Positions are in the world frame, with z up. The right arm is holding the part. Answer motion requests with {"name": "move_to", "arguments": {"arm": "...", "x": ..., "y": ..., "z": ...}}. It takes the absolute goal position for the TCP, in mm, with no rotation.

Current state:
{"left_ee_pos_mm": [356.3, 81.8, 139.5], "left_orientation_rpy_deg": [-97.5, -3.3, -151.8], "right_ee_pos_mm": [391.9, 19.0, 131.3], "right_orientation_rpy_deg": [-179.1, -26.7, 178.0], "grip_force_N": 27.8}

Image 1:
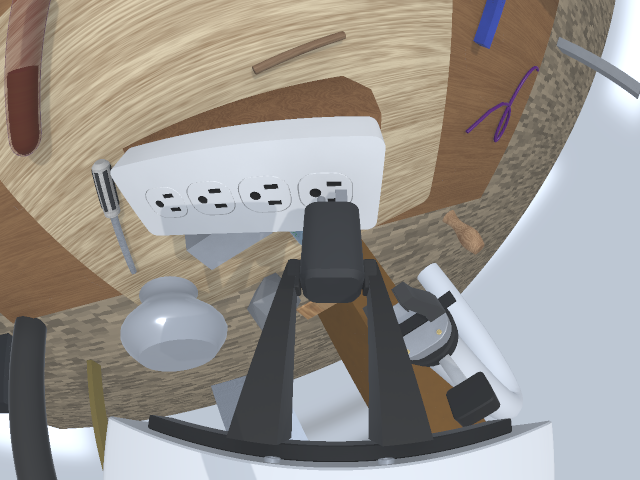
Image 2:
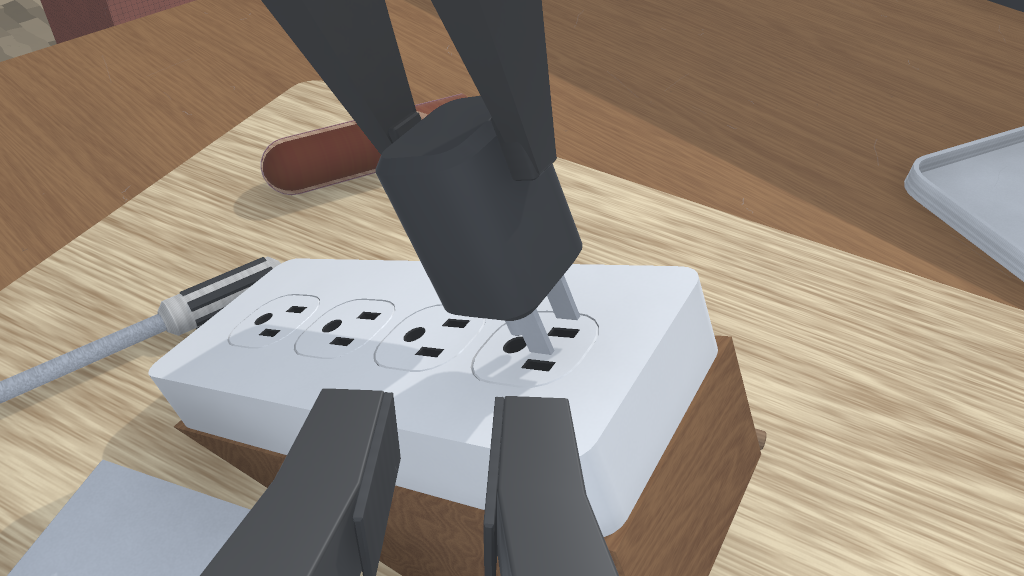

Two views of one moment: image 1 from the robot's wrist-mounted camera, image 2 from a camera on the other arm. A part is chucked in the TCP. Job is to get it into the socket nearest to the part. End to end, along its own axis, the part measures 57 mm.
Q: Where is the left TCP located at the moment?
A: [356.3, 81.8, 139.5]
